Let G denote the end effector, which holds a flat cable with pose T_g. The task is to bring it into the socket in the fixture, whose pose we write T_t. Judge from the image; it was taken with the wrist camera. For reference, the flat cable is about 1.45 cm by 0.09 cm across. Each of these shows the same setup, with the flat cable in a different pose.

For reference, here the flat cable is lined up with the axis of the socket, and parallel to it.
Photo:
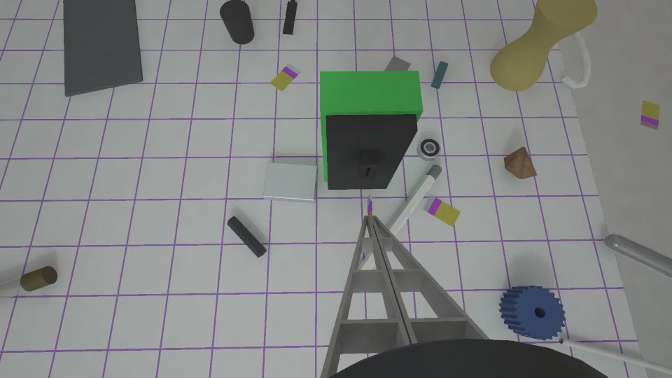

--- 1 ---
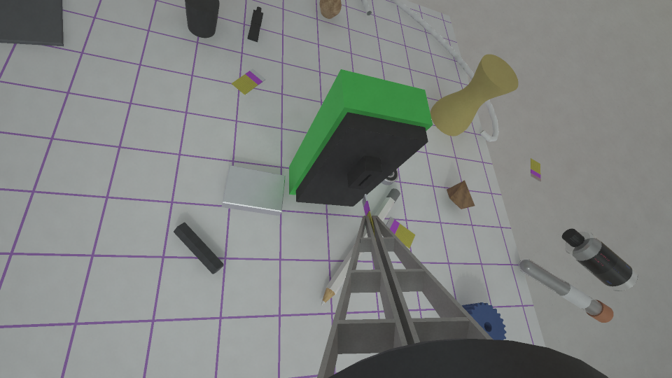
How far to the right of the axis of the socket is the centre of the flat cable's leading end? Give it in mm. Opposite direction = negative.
-1.5
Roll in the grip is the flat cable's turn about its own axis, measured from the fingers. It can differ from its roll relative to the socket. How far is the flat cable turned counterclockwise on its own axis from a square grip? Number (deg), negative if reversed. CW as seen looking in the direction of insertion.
-1
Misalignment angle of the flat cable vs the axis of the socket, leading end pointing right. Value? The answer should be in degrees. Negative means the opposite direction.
-7
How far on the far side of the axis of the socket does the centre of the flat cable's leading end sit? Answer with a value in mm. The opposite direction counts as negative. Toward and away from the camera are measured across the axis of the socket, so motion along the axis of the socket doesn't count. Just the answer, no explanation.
2.5
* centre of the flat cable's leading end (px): [364, 197]

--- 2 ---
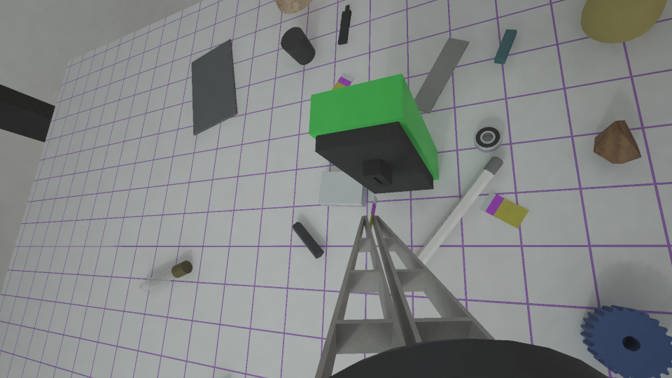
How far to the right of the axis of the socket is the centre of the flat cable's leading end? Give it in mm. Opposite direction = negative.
-1.4
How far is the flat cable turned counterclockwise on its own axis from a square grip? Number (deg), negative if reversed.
12
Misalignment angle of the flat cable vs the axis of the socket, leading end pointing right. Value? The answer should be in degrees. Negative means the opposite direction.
10
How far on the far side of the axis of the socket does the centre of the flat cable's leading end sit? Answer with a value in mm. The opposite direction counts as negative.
-4.1
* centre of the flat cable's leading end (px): [375, 197]

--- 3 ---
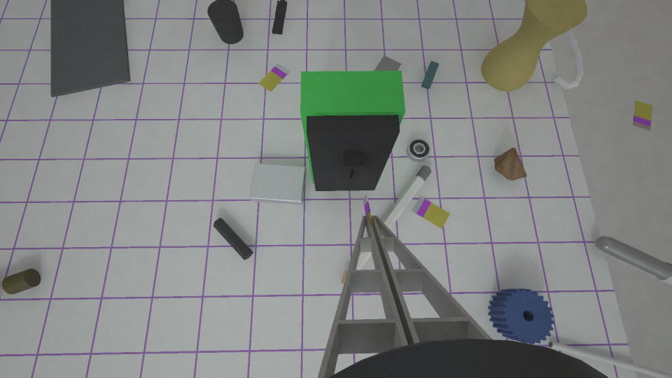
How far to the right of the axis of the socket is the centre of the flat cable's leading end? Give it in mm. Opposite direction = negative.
6.9
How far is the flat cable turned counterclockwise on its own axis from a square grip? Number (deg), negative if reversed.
0
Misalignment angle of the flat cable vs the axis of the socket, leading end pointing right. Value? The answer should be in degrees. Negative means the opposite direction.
-9
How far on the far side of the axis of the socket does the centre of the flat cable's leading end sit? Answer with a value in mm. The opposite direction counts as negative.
2.4
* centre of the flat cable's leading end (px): [364, 197]

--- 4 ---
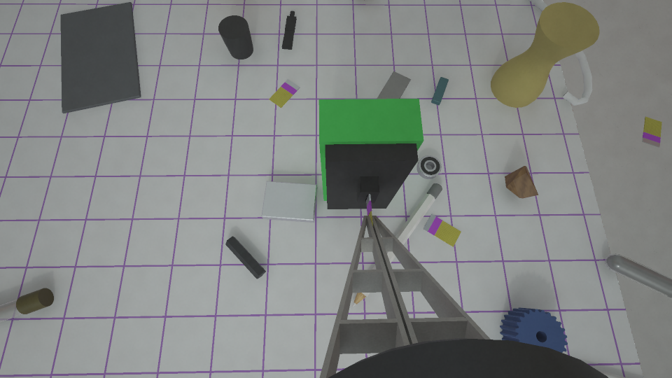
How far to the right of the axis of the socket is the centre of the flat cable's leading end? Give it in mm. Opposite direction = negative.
0.3
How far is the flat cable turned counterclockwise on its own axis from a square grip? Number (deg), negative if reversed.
0
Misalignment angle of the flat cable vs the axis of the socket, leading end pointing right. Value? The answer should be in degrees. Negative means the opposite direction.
-2
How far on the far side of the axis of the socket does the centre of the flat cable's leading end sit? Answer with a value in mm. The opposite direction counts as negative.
-2.4
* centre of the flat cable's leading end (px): [368, 197]

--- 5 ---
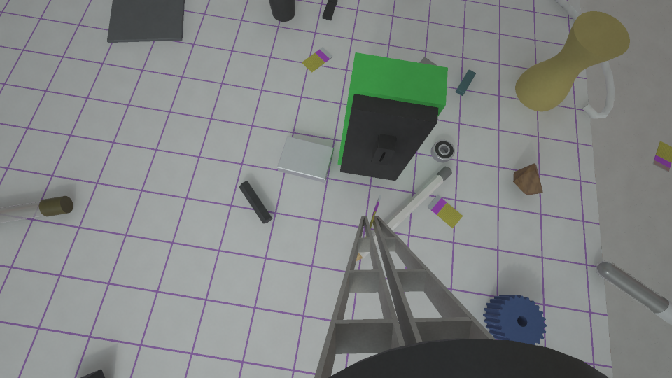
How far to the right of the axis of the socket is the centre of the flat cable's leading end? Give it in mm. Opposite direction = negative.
0.8
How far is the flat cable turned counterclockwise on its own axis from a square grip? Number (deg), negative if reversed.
0
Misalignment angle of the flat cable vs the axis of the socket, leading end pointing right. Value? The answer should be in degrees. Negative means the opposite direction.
10
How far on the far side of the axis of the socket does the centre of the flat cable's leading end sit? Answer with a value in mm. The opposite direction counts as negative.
-5.6
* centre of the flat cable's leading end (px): [379, 198]
